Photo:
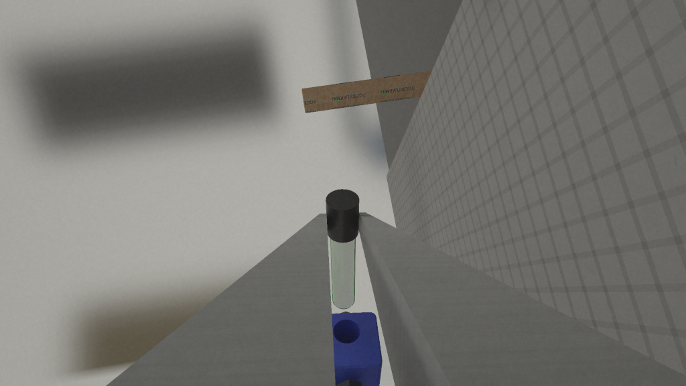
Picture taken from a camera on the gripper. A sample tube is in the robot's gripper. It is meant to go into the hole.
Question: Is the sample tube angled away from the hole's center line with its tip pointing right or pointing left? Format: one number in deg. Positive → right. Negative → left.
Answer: 1

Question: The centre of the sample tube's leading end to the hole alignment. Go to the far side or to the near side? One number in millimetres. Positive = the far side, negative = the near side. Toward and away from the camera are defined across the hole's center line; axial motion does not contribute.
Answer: 0

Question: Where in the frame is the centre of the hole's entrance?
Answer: [346, 331]

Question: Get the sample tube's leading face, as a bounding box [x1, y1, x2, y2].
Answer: [333, 292, 353, 309]

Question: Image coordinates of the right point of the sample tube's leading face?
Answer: [353, 300]

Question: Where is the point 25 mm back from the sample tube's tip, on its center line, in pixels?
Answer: [343, 259]

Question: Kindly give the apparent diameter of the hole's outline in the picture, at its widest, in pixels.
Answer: 27

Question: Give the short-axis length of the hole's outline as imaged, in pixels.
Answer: 24

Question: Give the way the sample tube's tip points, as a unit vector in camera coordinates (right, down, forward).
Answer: [0.02, 0.79, 0.61]

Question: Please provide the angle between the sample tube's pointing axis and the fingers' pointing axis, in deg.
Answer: 63

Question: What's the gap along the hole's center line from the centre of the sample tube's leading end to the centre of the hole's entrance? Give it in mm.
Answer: 22 mm

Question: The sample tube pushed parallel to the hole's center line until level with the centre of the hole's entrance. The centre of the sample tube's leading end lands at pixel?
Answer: [343, 330]
